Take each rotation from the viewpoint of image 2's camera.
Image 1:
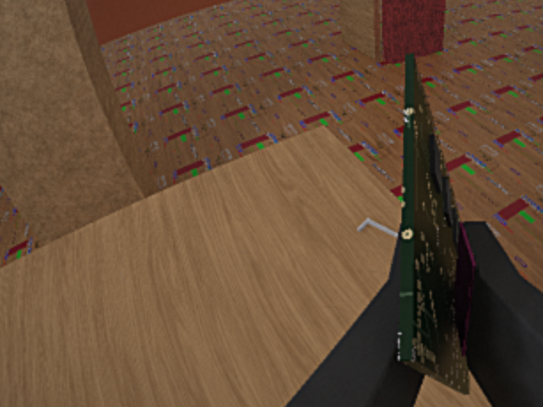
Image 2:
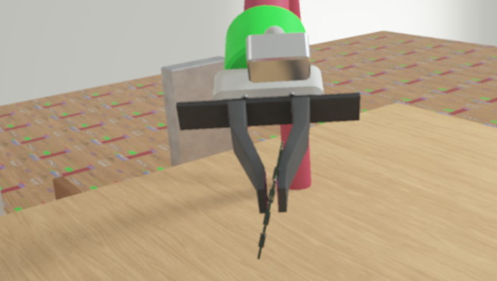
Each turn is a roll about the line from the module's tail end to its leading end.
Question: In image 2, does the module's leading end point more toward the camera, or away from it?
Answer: Toward
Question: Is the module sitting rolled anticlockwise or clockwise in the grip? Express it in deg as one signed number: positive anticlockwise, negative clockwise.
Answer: -15
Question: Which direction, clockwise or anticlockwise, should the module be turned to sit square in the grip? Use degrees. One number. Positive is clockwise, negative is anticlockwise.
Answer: -15
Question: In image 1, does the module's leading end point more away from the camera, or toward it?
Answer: Away
